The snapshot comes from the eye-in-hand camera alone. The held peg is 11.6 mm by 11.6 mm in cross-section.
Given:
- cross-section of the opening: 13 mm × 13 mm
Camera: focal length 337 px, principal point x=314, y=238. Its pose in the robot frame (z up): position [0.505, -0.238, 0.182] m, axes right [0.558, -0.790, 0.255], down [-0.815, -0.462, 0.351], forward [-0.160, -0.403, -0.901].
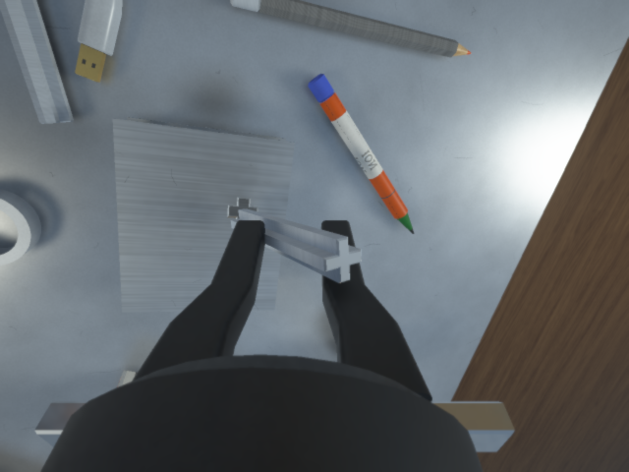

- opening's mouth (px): x=243, y=212
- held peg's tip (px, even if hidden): x=243, y=221
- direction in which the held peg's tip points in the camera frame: [-0.50, -0.17, 0.85]
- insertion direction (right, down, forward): [-0.25, -0.35, 0.90]
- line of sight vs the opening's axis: 17°
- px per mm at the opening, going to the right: 2.1
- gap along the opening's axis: 8.5 mm
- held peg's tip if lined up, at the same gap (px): x=244, y=217
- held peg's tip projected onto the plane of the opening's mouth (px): x=242, y=216

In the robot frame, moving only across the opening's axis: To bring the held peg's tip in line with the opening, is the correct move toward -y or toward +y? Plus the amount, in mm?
+y, 0.6 mm

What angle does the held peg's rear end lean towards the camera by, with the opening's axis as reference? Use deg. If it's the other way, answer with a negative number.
7

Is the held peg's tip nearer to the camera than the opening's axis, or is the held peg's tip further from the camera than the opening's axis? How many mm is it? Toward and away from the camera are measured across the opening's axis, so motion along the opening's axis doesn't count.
further, 1.8 mm

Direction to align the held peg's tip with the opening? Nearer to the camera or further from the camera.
nearer

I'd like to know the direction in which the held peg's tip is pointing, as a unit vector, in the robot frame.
[-0.28, 0.13, -0.95]

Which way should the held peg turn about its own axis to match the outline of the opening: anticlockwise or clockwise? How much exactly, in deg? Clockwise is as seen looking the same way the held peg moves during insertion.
clockwise, 10°

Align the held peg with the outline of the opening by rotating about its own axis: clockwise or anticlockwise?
clockwise

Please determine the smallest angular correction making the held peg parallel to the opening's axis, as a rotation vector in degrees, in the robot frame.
[-8, -16, 0]

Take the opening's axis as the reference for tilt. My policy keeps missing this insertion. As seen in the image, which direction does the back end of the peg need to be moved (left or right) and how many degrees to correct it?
Left, 17 degrees

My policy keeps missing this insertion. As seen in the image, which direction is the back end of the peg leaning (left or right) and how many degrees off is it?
Right, 17 degrees
